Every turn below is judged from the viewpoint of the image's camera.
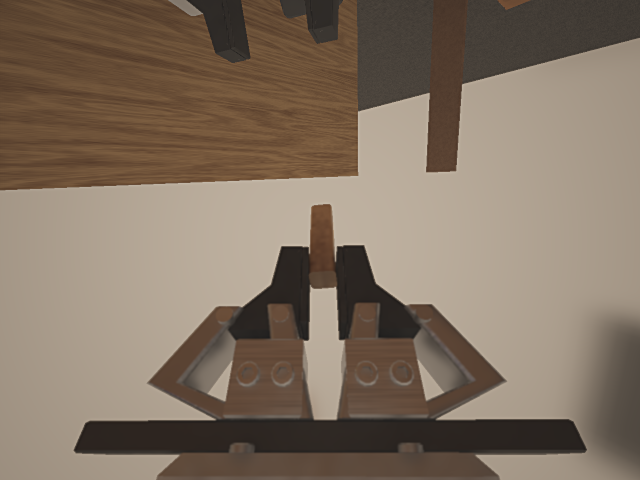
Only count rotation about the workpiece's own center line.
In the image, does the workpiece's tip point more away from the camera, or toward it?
away
